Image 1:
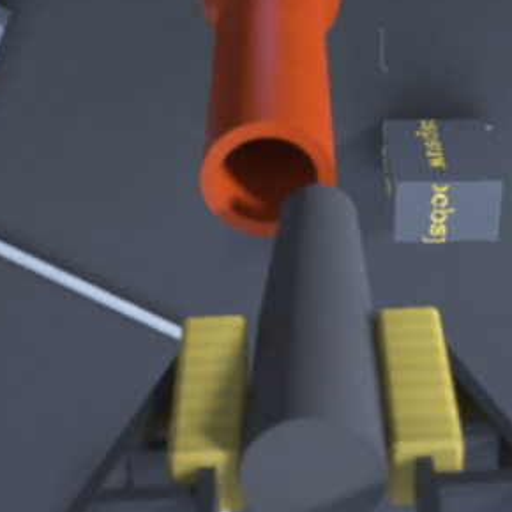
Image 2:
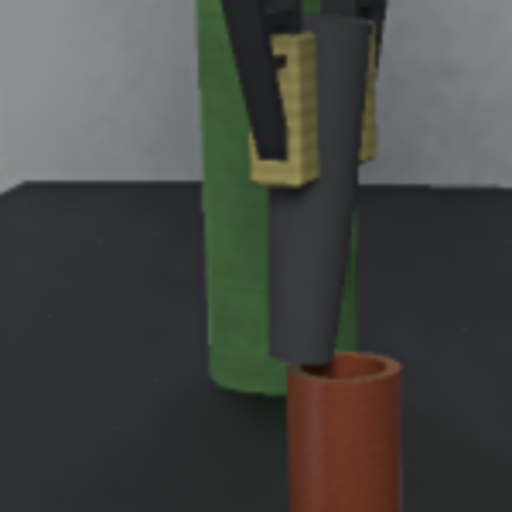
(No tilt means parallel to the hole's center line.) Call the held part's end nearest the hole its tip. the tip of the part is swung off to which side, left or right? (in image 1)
right

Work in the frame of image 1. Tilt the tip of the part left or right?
Left

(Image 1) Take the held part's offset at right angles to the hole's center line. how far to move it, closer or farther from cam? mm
closer, 4 mm

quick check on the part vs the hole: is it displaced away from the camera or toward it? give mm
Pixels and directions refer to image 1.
away from the camera, 4 mm

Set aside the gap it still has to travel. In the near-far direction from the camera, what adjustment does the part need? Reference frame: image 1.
Move it nearer the camera.

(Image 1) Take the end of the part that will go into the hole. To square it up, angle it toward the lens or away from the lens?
Toward the lens

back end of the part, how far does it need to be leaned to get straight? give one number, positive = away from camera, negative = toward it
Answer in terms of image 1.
+5°

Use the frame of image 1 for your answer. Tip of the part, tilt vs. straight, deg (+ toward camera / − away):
-5°

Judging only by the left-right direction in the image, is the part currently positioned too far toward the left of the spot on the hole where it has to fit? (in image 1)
No
